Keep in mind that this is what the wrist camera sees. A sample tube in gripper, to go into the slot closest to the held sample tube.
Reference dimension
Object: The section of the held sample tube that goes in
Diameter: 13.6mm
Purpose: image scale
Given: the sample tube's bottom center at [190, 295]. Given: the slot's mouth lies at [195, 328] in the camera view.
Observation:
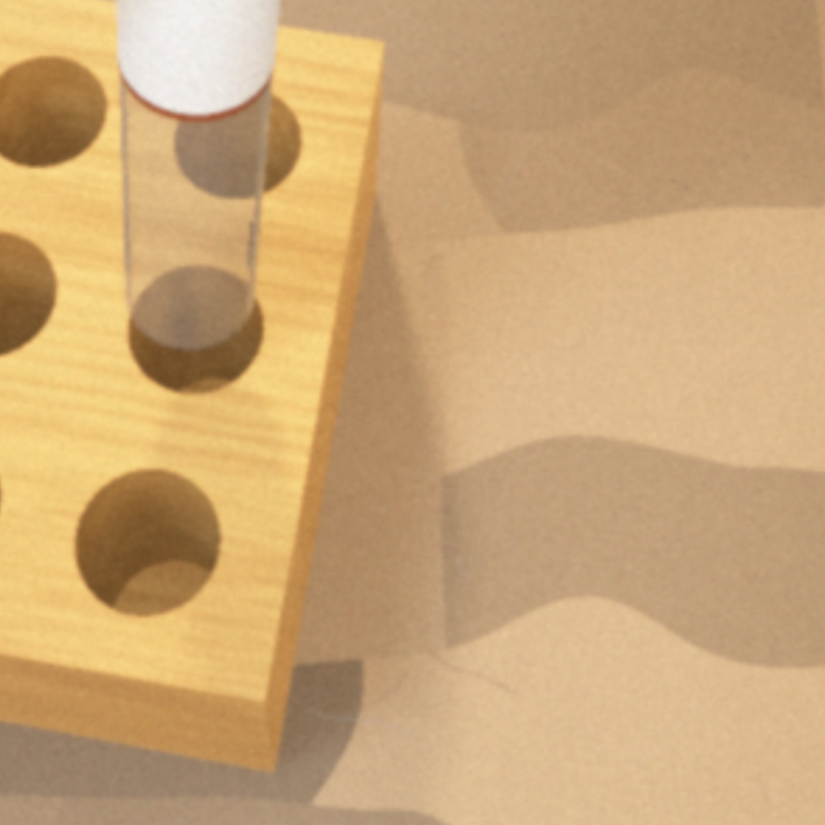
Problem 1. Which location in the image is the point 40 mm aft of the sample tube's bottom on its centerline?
[196, 60]

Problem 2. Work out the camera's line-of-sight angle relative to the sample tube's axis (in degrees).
30°

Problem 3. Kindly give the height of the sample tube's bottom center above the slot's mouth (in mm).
10 mm

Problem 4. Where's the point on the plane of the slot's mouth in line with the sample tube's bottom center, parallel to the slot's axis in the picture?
[195, 330]

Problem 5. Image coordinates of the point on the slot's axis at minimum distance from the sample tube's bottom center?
[190, 293]

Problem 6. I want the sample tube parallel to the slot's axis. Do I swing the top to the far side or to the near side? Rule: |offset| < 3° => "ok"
near side

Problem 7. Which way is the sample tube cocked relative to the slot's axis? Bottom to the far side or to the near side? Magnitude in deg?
near side, 7°

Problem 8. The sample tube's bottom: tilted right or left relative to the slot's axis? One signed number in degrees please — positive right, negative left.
-5

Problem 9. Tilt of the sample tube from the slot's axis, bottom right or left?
left

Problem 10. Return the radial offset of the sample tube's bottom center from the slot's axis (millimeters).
0 mm
